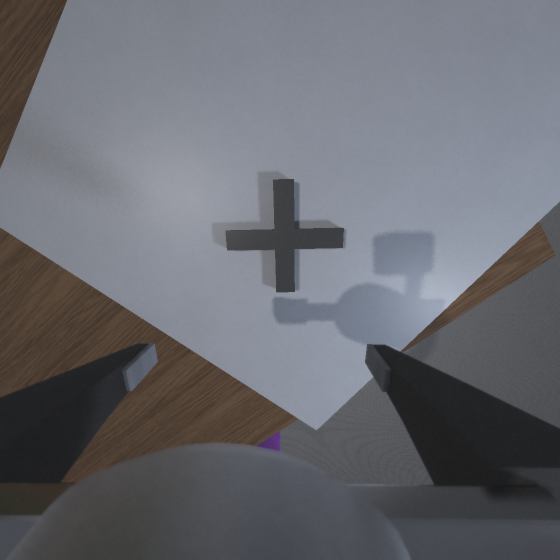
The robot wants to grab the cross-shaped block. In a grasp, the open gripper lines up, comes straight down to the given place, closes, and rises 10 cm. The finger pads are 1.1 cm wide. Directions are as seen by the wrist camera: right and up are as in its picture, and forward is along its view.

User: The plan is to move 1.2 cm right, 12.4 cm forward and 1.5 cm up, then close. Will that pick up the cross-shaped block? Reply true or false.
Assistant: false

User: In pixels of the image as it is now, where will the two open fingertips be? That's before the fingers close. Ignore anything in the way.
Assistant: [234, 299] and [330, 299]

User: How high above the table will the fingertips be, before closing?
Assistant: 0.7 cm
